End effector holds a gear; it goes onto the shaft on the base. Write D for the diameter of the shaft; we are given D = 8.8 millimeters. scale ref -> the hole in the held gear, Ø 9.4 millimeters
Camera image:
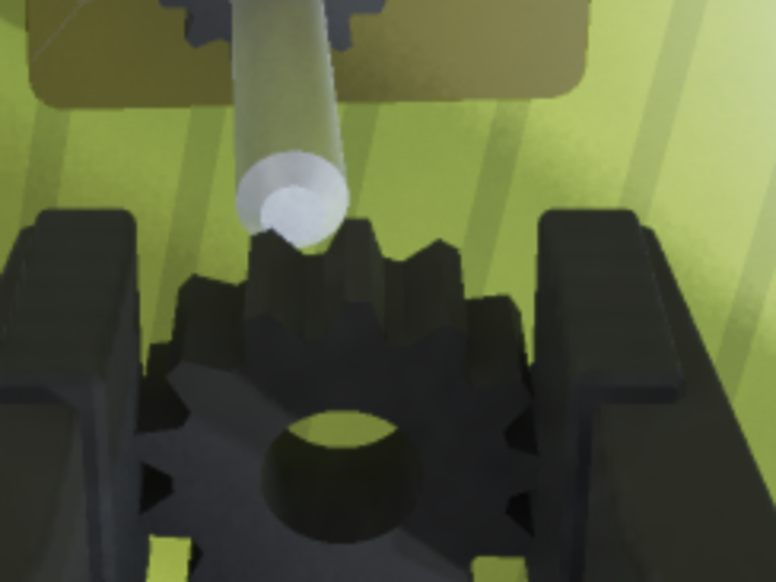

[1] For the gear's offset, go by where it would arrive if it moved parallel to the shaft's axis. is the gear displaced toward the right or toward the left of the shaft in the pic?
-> toward the right

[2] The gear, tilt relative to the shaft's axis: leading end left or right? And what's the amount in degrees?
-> 4° right

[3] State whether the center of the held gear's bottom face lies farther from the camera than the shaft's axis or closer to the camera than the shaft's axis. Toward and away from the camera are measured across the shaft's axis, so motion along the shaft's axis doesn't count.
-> closer

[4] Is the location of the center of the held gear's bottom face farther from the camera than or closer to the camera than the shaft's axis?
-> closer
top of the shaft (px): [293, 214]
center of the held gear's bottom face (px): [341, 385]
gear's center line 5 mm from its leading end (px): [342, 443]
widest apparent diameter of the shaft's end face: 65 px
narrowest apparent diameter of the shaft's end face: 56 px
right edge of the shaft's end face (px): [325, 211]
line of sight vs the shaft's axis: 34°

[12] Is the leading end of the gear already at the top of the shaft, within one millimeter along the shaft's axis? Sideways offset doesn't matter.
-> no
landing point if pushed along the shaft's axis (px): [318, 158]
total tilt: 4°
